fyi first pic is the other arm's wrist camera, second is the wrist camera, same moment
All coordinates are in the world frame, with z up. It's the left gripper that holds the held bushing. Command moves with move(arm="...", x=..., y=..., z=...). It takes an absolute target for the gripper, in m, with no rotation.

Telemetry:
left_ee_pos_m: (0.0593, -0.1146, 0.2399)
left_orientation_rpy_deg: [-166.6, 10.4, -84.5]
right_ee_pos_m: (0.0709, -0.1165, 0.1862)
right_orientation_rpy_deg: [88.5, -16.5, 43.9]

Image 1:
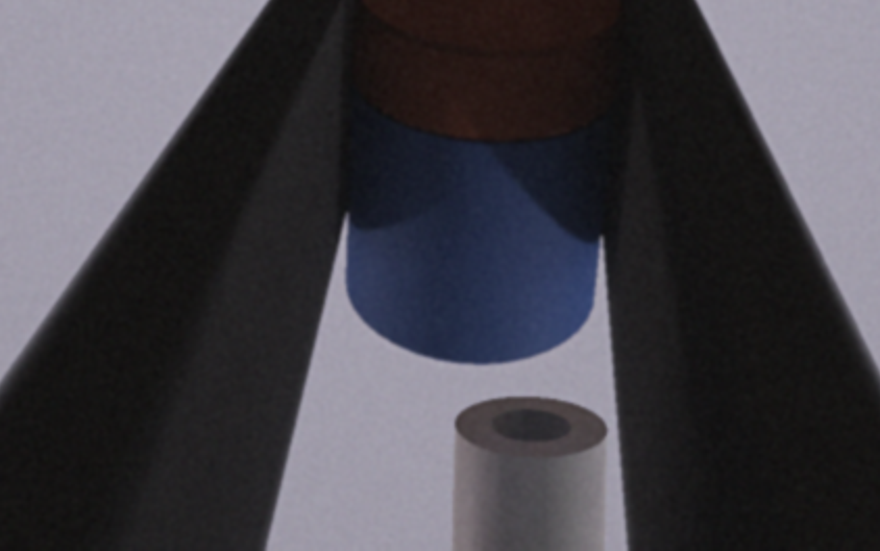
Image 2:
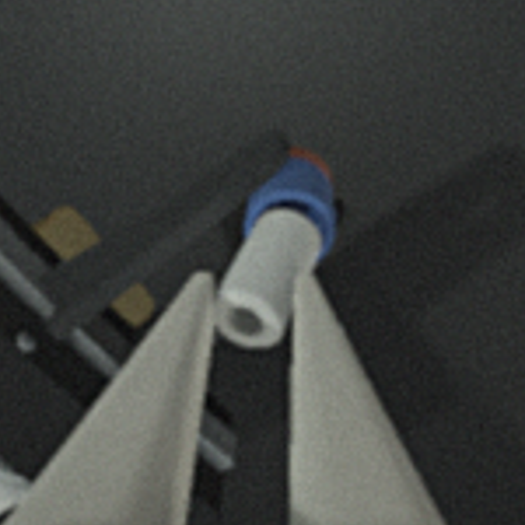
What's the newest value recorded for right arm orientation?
[88.5, -16.5, 43.9]
